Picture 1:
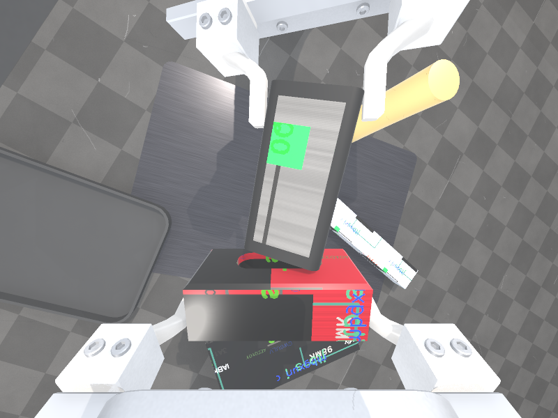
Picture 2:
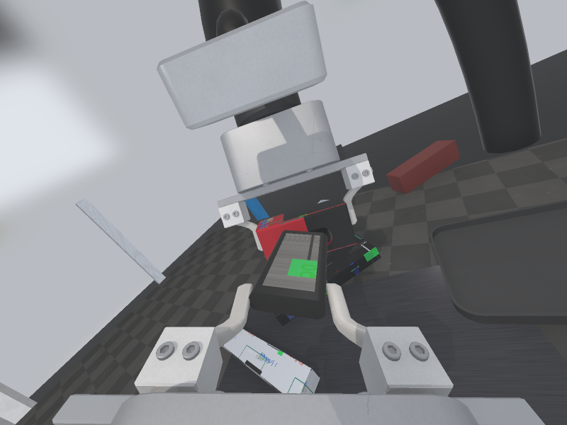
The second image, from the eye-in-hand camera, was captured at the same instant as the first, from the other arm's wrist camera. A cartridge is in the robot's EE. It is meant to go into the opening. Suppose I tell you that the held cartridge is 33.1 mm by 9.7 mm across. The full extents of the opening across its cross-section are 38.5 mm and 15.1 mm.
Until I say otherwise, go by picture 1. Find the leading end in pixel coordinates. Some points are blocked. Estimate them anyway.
(280, 255)
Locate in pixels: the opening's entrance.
(279, 260)
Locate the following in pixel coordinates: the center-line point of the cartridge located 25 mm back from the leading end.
(292, 198)
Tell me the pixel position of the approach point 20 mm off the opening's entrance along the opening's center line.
(279, 218)
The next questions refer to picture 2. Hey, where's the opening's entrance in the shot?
(306, 241)
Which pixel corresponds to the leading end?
(303, 237)
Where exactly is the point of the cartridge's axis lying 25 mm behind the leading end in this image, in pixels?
(298, 255)
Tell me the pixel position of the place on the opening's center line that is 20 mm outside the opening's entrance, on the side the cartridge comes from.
(308, 254)
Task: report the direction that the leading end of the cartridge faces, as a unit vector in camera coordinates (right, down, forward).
[0.21, -0.30, 0.93]
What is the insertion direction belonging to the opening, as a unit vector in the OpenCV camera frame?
[0.04, -0.25, 0.97]
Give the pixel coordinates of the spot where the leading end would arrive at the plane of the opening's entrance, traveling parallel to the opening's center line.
(303, 234)
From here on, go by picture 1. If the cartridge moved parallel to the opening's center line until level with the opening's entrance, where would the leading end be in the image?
(280, 267)
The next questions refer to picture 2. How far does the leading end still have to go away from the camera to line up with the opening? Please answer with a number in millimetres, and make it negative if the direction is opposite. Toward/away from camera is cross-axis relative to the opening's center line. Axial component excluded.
6.3
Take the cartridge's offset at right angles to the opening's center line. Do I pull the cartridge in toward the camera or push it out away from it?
Push it out away from the camera, 6.3 mm.
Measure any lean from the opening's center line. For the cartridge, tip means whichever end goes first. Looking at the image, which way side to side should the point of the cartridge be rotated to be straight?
Left
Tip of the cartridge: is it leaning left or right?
Right.
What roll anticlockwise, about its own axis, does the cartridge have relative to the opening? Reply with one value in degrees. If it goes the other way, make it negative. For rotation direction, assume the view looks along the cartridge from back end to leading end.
-17
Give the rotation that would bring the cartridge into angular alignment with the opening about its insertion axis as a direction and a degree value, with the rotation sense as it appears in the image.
anticlockwise 17 deg
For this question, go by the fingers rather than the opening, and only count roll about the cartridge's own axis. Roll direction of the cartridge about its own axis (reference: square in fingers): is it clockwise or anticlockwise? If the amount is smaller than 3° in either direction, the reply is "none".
none
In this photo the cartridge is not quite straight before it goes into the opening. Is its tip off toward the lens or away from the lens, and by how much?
Toward the lens, 2°
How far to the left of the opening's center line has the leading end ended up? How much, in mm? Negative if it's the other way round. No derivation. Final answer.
1.5
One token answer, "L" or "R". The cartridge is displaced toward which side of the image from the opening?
L
